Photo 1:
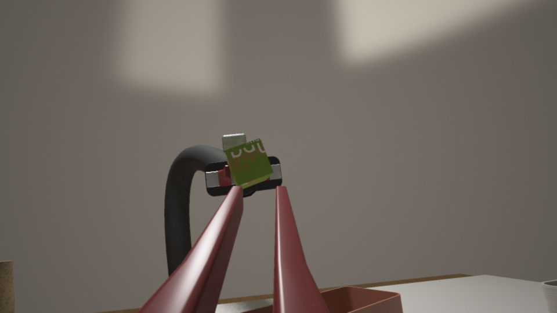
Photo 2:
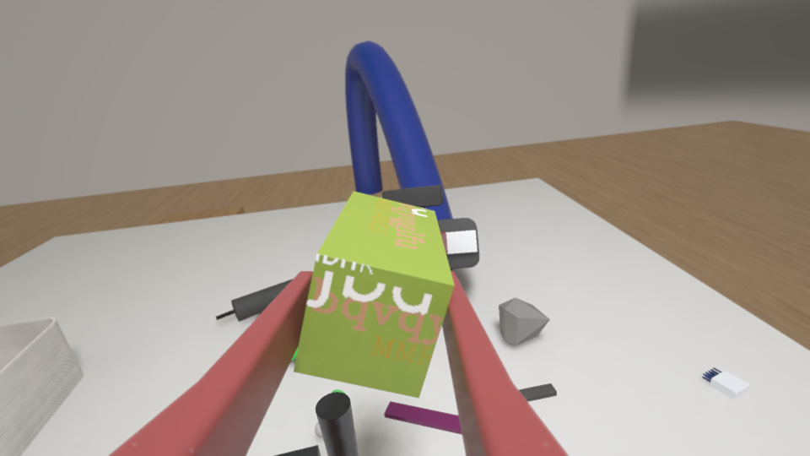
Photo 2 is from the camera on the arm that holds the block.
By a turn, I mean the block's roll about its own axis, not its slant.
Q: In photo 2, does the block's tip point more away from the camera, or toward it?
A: away
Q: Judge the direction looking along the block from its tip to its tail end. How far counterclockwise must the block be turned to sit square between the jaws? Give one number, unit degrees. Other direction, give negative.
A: -14
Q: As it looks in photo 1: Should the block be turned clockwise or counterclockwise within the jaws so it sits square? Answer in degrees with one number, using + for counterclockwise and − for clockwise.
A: -14
